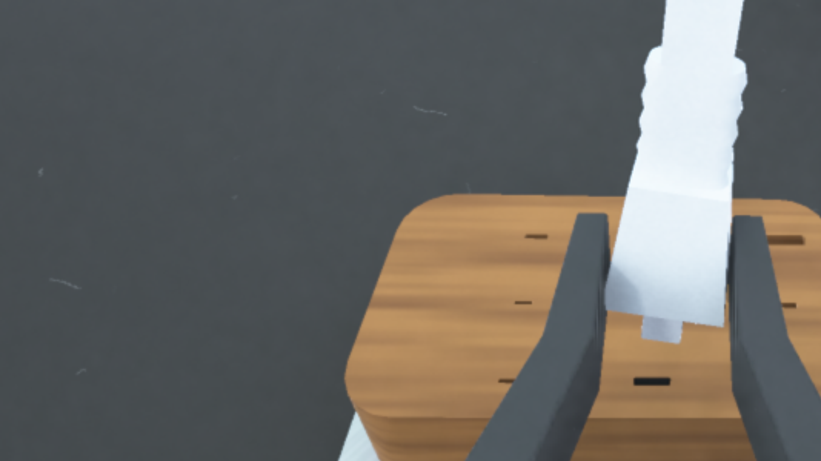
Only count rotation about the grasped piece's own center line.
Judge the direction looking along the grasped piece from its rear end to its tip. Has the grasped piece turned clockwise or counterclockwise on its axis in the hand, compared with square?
clockwise
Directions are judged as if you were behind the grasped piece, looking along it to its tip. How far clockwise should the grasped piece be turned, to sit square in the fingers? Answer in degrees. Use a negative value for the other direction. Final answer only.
-6
